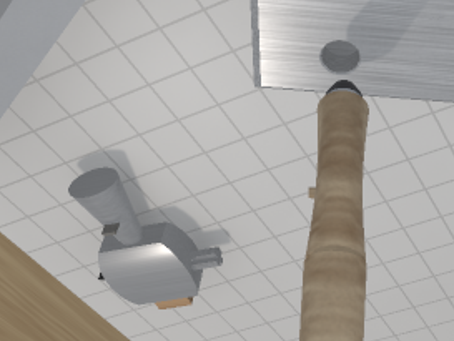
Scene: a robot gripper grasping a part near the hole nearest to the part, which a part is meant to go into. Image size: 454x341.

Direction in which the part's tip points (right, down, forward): [-0.02, -0.76, 0.65]
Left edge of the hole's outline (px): (321, 56)
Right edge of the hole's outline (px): (359, 59)
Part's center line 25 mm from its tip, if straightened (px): (337, 169)
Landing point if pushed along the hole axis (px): (345, 71)
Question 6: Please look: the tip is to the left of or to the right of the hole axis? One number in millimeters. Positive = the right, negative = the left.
+1.4
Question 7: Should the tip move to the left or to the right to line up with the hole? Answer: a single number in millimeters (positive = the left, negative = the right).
+1.4
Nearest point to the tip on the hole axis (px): (338, 75)
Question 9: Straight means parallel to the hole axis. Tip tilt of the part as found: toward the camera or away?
As found, the tip is tilted 4° toward the camera.
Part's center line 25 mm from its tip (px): (339, 176)
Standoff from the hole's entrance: 6.2 mm
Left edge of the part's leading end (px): (332, 87)
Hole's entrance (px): (340, 58)
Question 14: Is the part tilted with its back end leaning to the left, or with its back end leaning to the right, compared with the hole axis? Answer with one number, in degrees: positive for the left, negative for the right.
-1
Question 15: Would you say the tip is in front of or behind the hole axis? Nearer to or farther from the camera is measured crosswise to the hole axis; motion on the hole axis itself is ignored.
Behind
